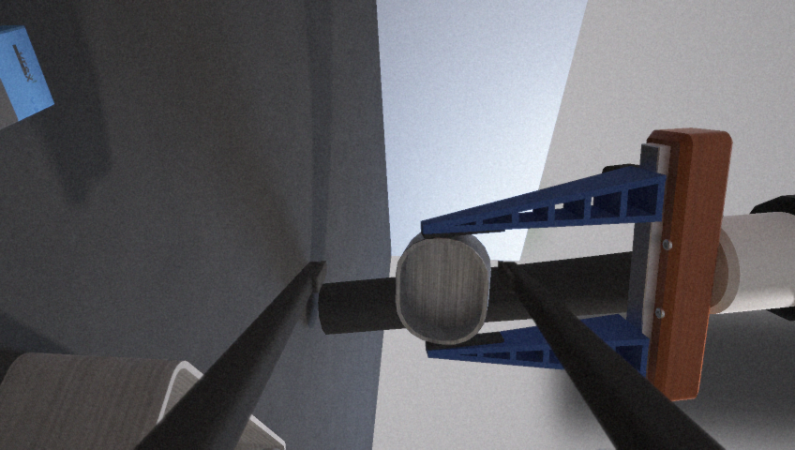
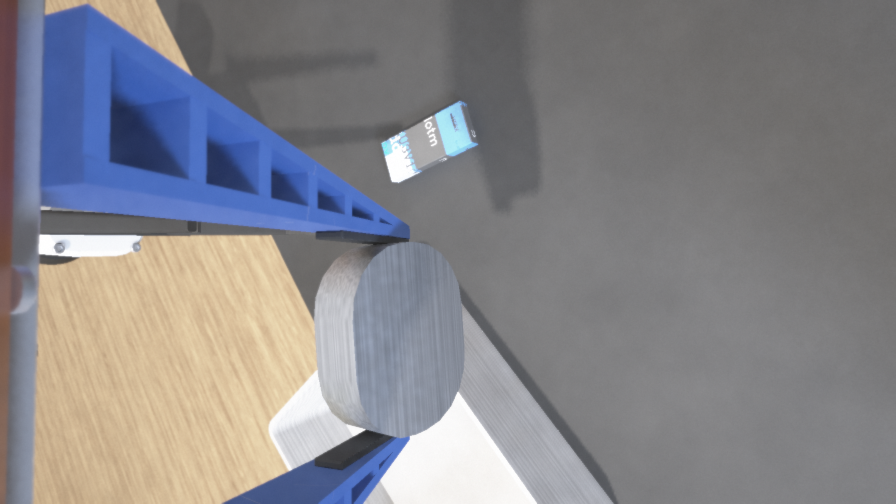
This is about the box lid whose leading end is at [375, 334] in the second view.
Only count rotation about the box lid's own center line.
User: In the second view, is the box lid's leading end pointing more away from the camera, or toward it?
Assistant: Away
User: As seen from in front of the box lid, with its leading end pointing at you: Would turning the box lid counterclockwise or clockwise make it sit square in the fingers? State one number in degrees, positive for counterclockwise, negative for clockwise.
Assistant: 4
